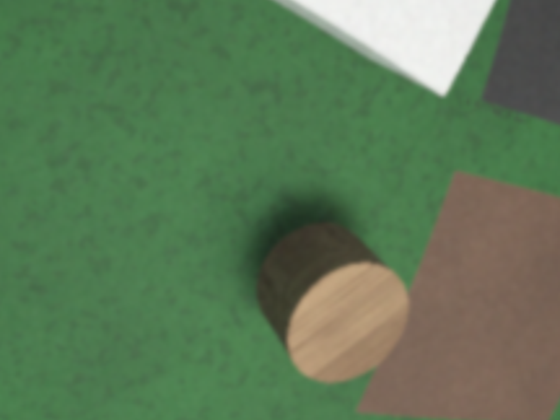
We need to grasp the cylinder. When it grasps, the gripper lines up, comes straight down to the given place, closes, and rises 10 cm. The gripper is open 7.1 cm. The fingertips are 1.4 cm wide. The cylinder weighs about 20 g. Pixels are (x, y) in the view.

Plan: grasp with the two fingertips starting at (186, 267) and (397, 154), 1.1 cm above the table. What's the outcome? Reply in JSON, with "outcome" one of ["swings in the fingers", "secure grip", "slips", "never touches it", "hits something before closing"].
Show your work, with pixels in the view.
Way in: clear.
Between the pads: nothing. They close 0.6 cm to the side of it.
Answer: {"outcome": "never touches it"}
